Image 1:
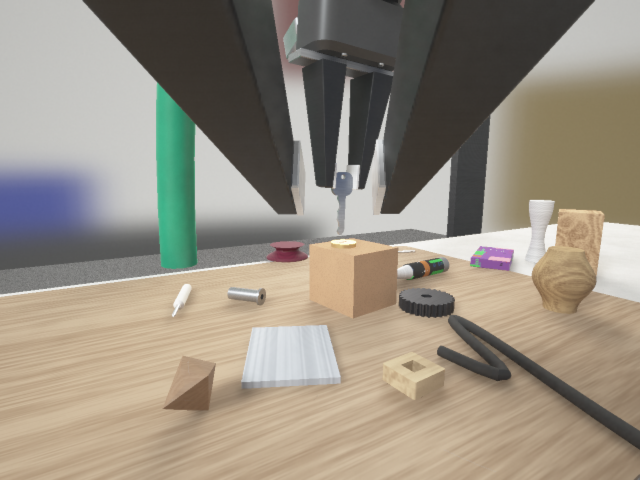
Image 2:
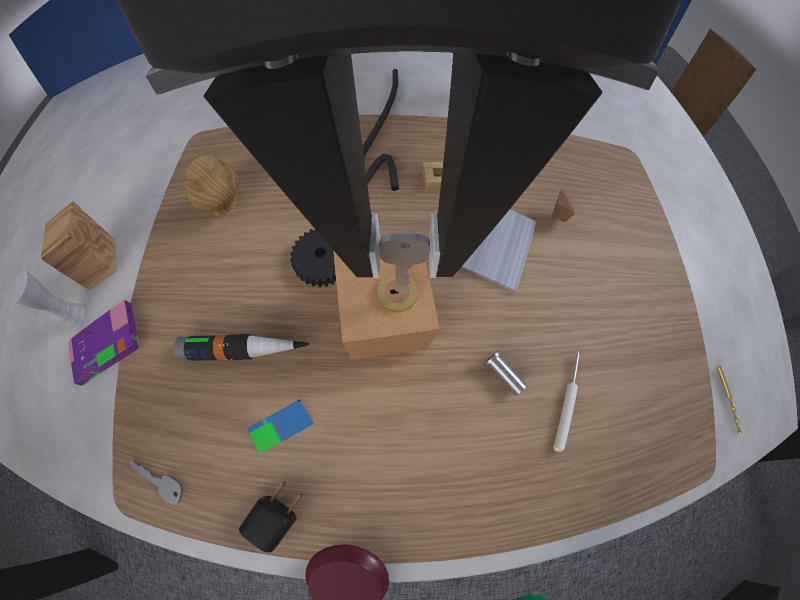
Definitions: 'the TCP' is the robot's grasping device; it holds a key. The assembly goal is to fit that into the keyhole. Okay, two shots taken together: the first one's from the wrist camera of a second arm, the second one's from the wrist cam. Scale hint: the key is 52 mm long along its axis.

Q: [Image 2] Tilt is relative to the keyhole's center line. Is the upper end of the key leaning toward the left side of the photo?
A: Yes

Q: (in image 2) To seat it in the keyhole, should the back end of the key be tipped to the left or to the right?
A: right

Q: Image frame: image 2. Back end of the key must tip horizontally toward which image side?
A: Right

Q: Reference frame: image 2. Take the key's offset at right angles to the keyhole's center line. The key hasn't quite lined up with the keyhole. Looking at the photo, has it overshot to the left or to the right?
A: It has overshot to the right.

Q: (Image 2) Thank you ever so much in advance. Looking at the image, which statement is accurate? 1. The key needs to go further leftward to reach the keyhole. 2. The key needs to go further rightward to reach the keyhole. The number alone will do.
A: 1

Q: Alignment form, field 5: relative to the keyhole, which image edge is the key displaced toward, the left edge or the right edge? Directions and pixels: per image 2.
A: Right edge

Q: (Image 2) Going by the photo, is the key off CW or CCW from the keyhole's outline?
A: It's off 10° CW.

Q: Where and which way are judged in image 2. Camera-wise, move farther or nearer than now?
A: Farther
